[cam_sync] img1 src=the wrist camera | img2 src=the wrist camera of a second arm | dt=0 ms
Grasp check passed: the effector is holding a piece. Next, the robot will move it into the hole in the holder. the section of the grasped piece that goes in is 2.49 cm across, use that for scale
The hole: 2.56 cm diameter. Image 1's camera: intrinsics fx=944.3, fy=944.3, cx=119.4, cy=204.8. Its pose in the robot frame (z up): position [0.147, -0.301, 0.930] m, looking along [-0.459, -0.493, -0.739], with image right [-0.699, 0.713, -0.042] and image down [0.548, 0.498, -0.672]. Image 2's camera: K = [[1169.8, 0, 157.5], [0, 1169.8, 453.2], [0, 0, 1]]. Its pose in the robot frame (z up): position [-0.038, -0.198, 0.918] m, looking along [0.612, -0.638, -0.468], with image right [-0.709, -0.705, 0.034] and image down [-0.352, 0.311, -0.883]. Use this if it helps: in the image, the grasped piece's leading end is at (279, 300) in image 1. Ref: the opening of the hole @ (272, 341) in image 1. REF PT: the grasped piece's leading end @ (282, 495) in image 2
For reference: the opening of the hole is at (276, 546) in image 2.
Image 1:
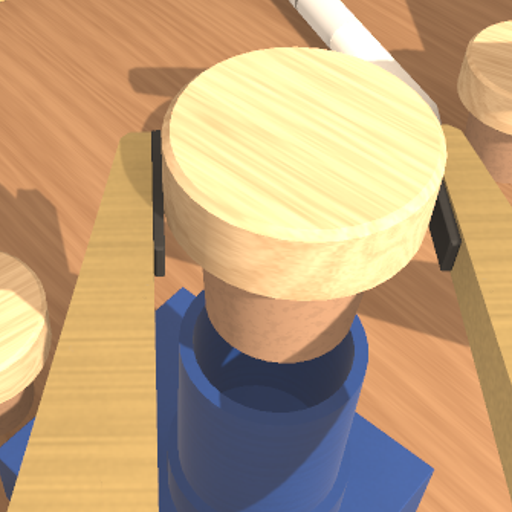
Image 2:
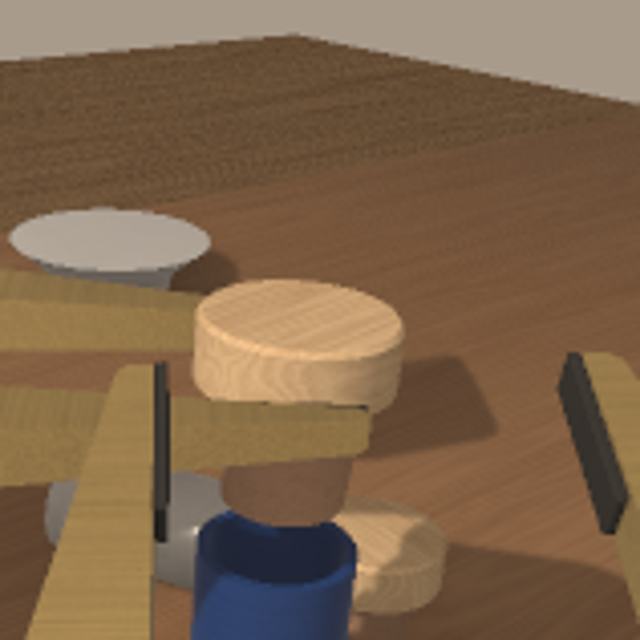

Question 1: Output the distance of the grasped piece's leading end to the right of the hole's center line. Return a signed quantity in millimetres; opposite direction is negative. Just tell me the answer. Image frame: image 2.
0.0
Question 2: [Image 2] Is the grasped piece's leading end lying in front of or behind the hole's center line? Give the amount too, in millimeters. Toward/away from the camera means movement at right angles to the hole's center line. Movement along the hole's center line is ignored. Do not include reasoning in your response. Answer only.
in front, 0.1 mm
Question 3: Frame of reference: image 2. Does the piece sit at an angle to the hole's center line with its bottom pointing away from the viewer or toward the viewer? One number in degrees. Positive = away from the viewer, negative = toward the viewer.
-0.1
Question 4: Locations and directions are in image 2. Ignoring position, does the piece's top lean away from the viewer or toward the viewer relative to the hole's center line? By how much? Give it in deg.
away, 0.1°
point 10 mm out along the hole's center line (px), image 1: (277, 304)
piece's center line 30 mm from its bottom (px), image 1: (298, 158)
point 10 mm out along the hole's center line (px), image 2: (281, 499)
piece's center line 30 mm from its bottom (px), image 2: (298, 340)
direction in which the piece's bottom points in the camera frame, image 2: [-0.04, 0.88, 0.47]
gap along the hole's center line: 11.0 mm
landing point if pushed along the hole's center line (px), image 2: (277, 546)
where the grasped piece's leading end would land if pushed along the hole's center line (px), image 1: (273, 341)
